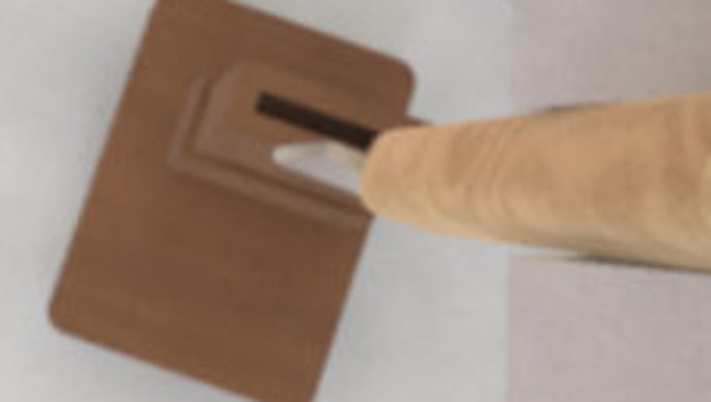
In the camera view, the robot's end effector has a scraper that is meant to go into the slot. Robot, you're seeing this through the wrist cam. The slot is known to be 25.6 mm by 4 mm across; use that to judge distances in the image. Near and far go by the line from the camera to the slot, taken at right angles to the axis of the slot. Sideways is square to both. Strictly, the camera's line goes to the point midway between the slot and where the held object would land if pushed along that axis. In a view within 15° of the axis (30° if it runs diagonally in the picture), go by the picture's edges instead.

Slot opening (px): [329, 126]
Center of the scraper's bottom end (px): [332, 180]
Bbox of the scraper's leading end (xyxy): [285, 160, 378, 201]
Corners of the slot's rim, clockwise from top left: [260, 89], [406, 140], [399, 163], [253, 112]
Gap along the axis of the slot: 1.8 mm
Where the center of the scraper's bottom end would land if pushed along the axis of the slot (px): [329, 181]
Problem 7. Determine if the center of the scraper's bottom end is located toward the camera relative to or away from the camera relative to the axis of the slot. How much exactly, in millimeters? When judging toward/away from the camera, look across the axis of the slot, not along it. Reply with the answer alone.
Toward, 4.0 mm
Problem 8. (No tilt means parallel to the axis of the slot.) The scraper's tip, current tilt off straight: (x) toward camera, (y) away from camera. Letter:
y
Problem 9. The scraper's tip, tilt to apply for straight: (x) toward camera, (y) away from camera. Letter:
x
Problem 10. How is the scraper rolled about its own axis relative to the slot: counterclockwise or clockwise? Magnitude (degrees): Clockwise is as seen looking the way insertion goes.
Clockwise, 1 degree
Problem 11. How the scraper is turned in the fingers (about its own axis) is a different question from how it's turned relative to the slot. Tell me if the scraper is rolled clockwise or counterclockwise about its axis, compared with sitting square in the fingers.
Clockwise
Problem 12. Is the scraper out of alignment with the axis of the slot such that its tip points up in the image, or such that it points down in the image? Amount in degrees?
Up, 5 degrees
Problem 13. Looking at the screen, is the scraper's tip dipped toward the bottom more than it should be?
No
